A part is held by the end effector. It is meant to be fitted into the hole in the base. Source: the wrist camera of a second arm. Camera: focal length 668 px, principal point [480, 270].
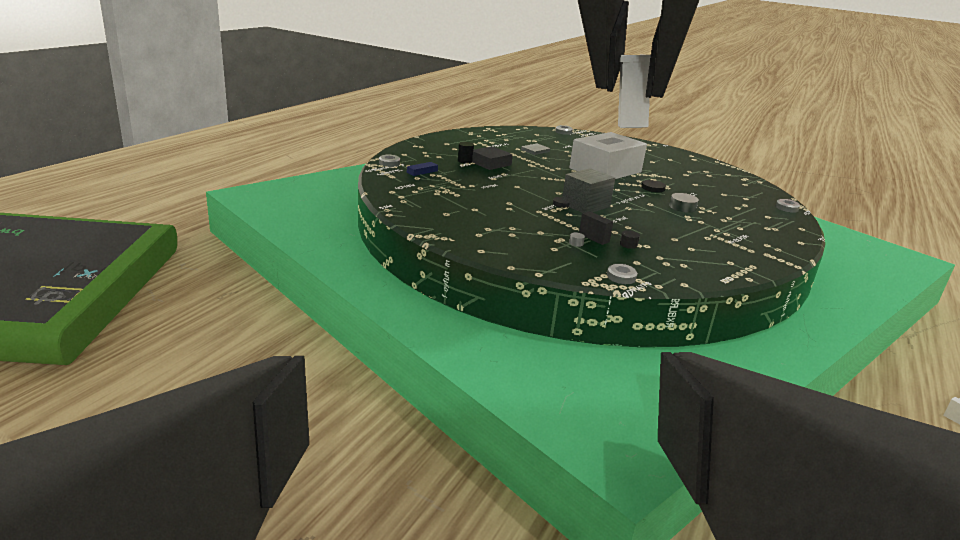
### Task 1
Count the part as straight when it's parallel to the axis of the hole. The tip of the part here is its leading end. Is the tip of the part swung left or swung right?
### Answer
It's swung right.
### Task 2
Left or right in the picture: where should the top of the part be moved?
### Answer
Right
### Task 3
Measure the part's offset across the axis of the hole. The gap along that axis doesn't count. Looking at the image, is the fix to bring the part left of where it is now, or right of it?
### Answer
The fix is to bring it left.
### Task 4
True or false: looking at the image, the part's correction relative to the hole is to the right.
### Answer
False
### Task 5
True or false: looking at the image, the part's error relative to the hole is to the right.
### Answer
True
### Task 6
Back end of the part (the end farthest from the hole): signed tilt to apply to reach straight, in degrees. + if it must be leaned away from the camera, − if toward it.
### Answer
-7°
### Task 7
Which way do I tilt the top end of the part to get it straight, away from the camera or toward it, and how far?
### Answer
Toward the camera, 7 degrees
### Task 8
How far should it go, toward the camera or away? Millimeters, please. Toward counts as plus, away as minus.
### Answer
+3 mm
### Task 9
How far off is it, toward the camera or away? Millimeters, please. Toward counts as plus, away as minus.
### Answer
-3 mm
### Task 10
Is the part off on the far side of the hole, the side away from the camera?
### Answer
Yes
